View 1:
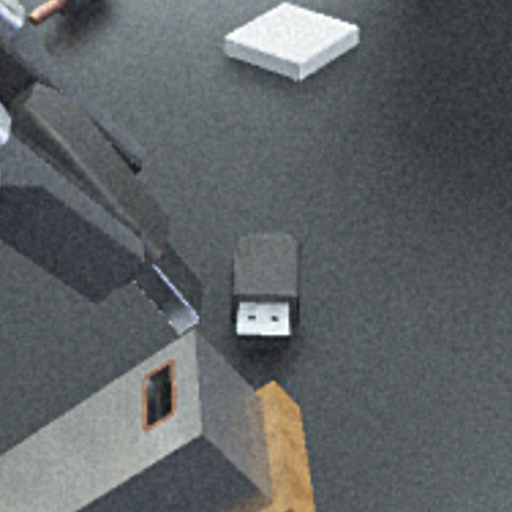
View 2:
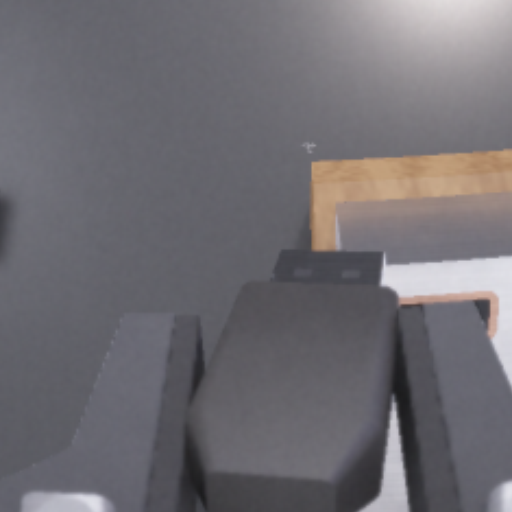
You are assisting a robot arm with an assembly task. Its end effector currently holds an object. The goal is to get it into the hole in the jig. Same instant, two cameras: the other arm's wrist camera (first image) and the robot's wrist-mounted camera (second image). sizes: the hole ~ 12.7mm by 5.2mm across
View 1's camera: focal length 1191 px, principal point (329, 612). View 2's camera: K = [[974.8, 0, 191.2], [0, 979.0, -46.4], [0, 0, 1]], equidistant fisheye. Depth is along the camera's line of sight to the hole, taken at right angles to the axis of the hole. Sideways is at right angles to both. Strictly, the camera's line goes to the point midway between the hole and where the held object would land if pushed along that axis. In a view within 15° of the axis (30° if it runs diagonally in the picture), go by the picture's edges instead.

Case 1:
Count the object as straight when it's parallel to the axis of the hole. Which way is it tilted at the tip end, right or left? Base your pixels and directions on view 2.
right

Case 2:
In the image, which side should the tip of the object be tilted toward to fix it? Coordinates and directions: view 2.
Left

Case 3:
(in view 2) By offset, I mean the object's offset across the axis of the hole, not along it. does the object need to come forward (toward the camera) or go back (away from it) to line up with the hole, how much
back, 11.5 mm

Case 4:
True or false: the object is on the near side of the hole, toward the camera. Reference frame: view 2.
True

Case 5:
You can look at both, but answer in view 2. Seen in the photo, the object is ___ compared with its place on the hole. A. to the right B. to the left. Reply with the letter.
B
